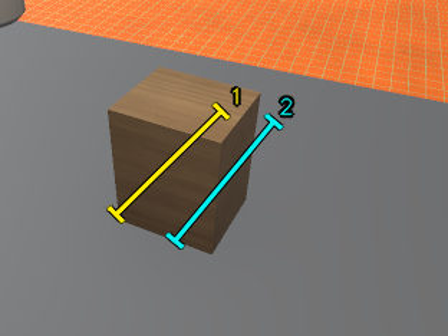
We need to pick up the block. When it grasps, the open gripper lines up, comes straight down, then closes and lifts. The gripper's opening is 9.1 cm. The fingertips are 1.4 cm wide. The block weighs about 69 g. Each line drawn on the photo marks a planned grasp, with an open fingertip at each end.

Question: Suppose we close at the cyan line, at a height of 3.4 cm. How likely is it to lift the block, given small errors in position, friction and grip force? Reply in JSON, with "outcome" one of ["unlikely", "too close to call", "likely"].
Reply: {"outcome": "likely"}
